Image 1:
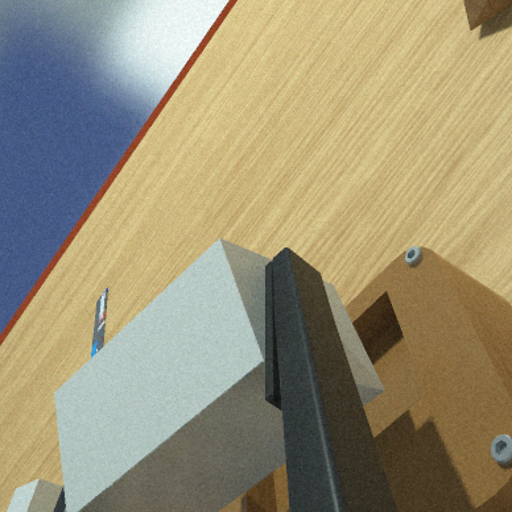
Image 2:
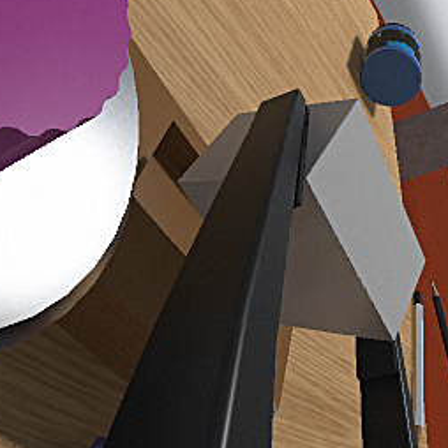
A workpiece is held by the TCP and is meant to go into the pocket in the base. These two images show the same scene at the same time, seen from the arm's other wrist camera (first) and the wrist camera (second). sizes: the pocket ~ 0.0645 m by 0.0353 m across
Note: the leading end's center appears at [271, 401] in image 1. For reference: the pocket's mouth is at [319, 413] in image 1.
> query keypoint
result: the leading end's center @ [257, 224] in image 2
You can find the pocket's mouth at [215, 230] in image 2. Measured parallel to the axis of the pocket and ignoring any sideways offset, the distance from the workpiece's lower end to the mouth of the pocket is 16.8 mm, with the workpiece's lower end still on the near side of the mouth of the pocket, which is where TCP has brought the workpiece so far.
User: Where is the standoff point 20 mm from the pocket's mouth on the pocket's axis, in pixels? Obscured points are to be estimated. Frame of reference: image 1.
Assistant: [259, 385]
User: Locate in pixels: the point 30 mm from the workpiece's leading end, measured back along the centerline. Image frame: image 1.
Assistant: [179, 385]
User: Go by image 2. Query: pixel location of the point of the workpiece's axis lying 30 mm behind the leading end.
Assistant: [344, 227]
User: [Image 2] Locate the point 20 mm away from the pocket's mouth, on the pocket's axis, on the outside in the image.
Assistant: [268, 212]
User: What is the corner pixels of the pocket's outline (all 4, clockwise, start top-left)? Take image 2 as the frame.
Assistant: [173, 120], [277, 255], [259, 333], [129, 192]
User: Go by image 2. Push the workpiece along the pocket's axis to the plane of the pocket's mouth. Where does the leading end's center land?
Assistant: [212, 238]
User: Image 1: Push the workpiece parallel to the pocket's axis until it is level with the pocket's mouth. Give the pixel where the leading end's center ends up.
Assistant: [322, 425]
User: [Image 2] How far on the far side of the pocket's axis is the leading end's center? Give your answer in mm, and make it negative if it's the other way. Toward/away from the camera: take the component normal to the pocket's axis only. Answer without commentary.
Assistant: -3.0
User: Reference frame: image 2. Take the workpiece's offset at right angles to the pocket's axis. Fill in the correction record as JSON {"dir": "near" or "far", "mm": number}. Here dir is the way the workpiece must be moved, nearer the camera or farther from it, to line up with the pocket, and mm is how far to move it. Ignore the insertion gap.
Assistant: {"dir": "far", "mm": 3.0}
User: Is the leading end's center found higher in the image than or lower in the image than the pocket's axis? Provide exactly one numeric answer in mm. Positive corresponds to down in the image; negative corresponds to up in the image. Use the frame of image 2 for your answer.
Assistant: 2.3
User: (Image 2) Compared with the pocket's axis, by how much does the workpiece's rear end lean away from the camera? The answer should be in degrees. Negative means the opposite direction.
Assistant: -13
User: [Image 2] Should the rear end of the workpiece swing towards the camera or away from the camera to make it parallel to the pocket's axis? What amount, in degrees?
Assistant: away, 13 degrees
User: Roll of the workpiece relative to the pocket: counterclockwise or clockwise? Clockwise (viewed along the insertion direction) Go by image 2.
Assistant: clockwise
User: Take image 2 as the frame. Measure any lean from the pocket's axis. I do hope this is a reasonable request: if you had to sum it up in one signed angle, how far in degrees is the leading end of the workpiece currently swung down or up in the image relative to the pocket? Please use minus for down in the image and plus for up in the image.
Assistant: +15°
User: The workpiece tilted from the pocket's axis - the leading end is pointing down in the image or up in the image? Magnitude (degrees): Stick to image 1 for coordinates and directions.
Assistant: up, 9 degrees
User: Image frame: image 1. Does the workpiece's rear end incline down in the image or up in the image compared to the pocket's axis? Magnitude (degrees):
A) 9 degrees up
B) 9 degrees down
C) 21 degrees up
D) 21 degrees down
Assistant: B
